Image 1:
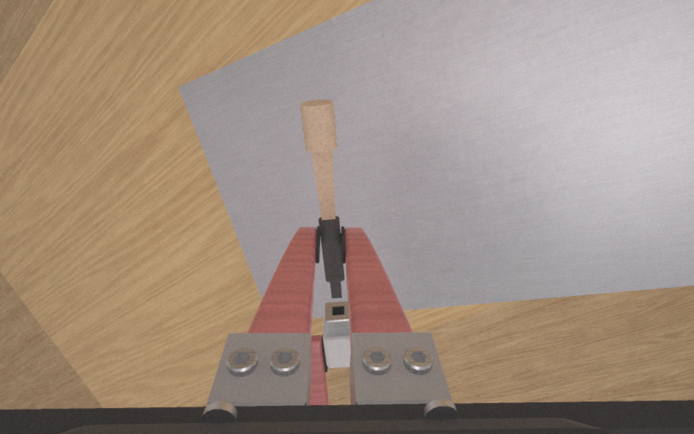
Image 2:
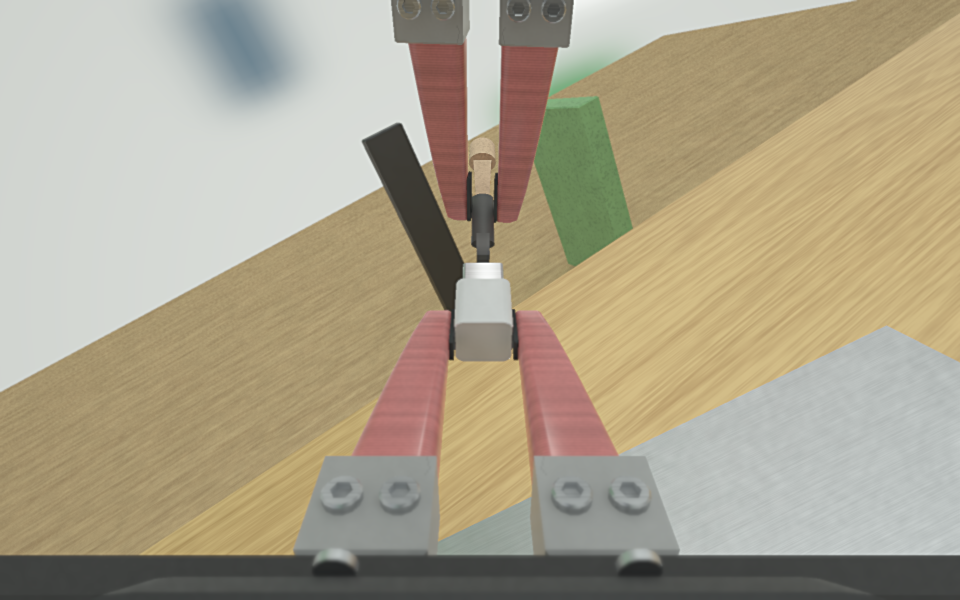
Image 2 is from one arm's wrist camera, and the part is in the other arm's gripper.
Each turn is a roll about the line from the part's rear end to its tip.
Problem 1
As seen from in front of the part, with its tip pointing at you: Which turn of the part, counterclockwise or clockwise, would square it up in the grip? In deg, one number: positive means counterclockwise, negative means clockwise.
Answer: 0
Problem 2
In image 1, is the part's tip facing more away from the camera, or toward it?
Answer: away
